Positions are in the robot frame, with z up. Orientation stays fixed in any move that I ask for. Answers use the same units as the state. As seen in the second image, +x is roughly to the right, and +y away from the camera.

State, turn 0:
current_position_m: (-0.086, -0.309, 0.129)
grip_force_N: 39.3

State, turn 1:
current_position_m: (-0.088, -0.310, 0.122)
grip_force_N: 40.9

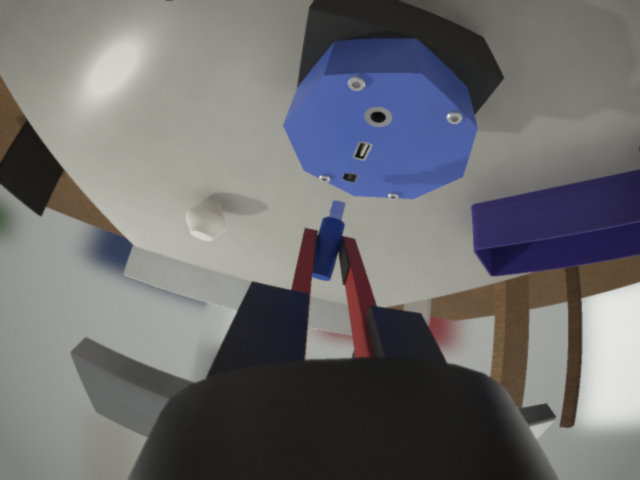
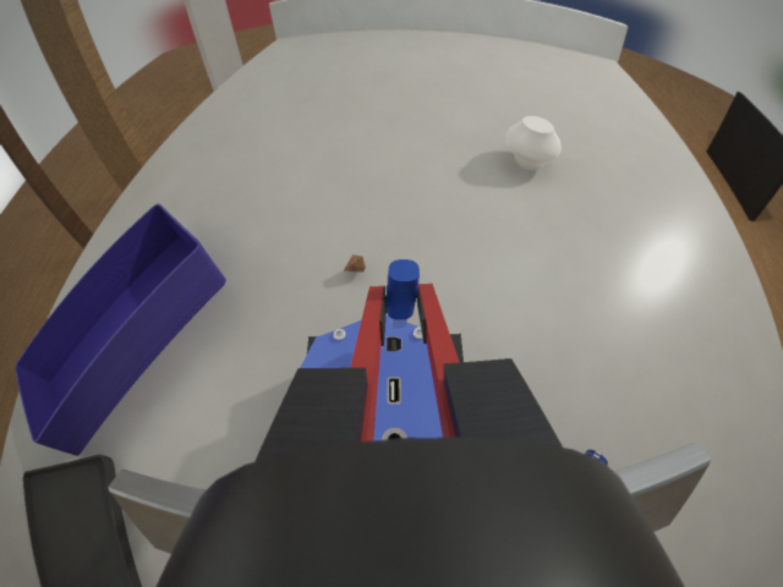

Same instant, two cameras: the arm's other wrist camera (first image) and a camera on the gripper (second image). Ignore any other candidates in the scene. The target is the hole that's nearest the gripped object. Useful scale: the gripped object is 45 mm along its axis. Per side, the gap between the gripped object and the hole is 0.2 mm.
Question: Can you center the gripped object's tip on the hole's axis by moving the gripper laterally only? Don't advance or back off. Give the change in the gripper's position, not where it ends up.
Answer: (-0.003, -0.006, 0.000)
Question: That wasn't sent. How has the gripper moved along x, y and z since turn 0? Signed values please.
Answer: (-0.002, -0.001, -0.007)
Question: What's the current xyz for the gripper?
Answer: (-0.088, -0.310, 0.122)
